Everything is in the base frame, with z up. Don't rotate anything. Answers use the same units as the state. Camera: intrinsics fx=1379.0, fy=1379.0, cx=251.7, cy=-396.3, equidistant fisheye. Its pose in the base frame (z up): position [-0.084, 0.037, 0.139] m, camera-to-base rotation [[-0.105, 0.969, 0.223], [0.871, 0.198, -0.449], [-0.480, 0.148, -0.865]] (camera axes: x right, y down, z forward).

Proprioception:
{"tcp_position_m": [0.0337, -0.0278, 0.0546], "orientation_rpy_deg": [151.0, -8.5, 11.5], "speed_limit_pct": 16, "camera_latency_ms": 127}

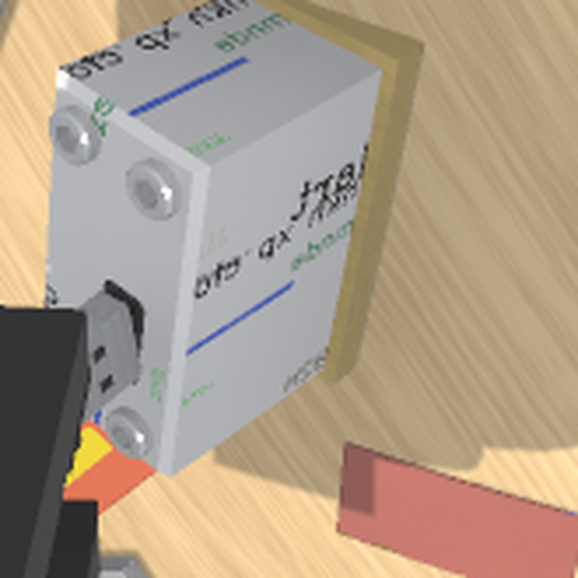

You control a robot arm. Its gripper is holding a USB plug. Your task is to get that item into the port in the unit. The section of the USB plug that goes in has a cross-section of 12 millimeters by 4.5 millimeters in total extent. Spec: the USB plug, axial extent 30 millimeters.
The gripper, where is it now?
[0.0337, -0.0278, 0.0546]
